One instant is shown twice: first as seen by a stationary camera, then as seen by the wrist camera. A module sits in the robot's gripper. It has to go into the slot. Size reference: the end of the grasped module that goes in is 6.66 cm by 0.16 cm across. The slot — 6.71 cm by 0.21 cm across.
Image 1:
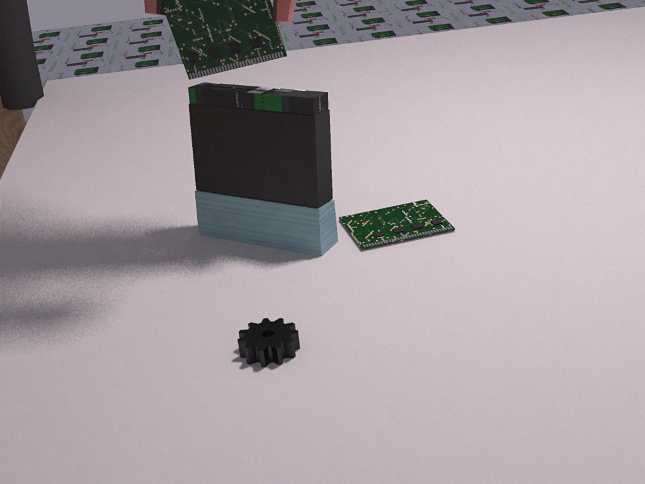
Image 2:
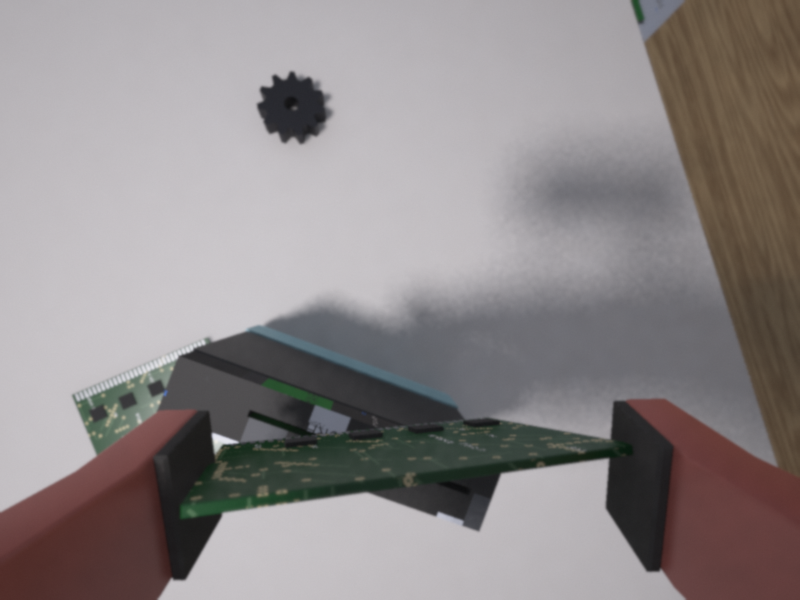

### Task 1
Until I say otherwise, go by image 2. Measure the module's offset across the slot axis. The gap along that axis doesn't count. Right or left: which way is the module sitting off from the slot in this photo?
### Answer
right
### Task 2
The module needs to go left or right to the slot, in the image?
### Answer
Left
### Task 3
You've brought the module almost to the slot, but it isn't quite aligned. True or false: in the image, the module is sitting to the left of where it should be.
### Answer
False
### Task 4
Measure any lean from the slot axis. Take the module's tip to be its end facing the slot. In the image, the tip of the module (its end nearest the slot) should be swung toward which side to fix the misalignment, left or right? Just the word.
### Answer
right
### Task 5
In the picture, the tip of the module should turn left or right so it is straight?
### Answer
right
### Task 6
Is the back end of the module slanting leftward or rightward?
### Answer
It slants rightward.
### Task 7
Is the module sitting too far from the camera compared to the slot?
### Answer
No
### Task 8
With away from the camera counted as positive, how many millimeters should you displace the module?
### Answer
11 mm
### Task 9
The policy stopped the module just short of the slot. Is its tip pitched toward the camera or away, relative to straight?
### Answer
Its tip is pitched away from the camera.
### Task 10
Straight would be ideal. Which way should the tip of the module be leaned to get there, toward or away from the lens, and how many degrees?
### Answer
Toward the lens, 11°
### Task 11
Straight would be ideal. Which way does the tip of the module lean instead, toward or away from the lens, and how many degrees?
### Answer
Away from the lens, 11°
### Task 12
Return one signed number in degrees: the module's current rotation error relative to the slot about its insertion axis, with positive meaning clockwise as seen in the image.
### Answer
-23
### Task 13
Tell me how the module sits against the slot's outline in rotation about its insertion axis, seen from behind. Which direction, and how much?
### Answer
Counterclockwise, 23 degrees
